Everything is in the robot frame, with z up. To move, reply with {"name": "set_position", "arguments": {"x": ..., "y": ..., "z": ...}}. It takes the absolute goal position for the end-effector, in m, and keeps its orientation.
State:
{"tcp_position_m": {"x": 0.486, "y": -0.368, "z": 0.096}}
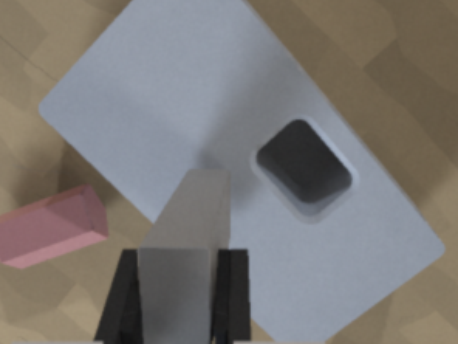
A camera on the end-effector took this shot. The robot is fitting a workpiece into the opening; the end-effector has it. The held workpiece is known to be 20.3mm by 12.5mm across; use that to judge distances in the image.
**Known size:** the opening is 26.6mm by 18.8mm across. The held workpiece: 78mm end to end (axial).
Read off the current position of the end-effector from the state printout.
{"x": 0.486, "y": -0.368, "z": 0.096}
